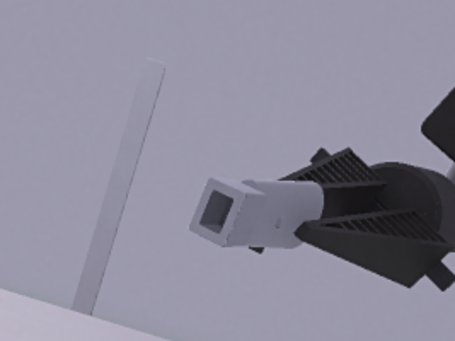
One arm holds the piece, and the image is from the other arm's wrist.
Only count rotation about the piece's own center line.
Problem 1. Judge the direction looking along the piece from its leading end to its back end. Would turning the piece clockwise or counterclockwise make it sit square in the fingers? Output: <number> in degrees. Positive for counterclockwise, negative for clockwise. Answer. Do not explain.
-19
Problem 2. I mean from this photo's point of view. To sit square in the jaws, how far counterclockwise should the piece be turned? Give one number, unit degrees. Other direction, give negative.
-19
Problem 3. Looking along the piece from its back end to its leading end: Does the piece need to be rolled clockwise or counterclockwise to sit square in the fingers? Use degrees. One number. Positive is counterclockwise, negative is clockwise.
19
